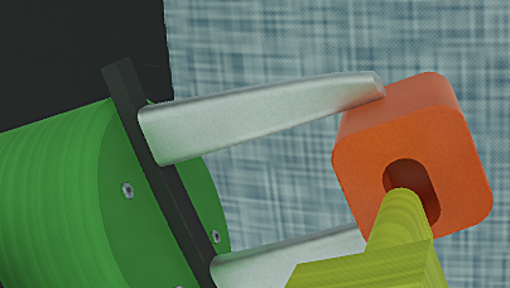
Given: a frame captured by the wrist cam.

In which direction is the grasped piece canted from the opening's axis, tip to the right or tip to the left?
Right
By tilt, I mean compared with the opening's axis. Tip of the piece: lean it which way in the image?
Left
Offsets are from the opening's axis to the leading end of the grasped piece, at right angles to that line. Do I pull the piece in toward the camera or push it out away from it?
Pull it in toward the camera, 1 mm.
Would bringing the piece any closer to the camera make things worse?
No
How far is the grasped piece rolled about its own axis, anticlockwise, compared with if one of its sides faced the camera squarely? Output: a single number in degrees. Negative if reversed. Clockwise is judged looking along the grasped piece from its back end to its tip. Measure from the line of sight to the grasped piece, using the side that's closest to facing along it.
+31
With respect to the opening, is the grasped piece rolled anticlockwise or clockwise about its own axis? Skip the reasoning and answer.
Clockwise
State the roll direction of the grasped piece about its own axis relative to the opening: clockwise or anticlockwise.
Clockwise
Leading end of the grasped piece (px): (408, 221)
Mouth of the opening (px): (411, 195)
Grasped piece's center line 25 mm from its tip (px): (392, 281)
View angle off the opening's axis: 24°
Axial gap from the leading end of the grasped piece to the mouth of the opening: 12 mm
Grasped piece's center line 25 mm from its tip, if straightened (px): (412, 277)
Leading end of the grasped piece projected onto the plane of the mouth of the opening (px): (406, 201)
